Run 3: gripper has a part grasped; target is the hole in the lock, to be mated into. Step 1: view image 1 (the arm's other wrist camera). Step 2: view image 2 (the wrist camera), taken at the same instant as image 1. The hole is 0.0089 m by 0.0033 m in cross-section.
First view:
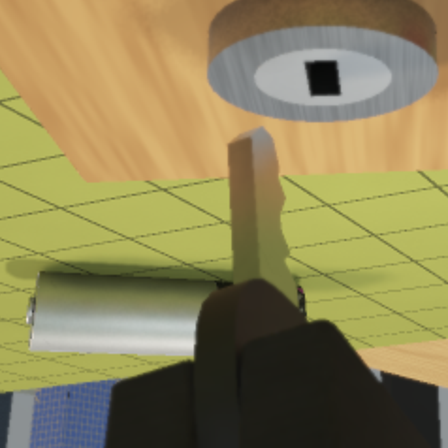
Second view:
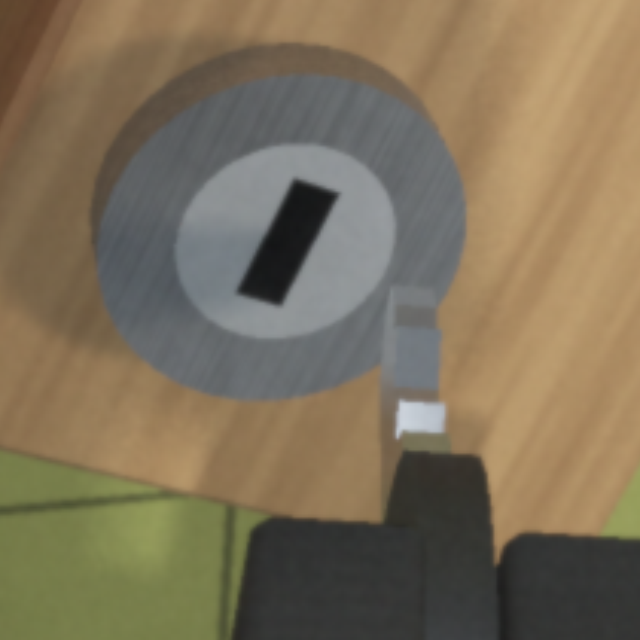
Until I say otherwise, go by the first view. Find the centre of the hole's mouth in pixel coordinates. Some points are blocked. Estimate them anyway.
(323, 78)

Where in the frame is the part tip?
(256, 136)

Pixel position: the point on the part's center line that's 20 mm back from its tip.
(268, 316)

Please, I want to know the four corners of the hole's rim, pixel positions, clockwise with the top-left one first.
(303, 60), (337, 59), (341, 95), (310, 96)

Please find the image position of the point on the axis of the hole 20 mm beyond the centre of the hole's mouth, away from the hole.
(324, 270)

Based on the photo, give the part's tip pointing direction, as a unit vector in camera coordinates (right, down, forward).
[-0.13, -0.73, 0.67]

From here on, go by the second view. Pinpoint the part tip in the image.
(409, 301)

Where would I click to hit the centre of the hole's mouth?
(287, 242)

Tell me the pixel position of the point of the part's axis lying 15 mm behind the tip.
(414, 478)

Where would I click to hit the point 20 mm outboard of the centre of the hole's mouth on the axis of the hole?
(347, 421)

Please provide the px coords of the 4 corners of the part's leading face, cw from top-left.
(391, 285), (433, 288), (427, 318), (385, 314)

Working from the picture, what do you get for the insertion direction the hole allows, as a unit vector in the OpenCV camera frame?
[-0.31, -0.36, 0.88]

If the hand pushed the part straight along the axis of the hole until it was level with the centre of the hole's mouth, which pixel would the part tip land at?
(390, 257)

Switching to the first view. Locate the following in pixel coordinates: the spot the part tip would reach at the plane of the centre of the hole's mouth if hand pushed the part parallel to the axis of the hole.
(257, 85)

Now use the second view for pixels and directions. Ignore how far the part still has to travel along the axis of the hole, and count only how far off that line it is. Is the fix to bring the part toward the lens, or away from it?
Toward the lens, 4.0 mm.

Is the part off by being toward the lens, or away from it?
Away from the lens, 4.0 mm.

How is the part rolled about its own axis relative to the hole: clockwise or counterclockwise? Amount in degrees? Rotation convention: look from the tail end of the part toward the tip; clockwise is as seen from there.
counterclockwise, 19°

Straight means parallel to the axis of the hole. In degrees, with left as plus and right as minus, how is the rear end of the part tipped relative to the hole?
+14°

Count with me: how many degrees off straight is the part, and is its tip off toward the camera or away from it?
6 degrees, toward the camera.

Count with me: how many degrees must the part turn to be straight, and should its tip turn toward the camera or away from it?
6 degrees, away from the camera.

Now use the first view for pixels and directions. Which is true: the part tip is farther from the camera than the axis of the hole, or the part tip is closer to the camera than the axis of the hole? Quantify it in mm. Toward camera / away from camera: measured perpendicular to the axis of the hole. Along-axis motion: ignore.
farther, 1.9 mm

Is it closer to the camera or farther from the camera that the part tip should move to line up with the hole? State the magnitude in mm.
closer, 1.9 mm
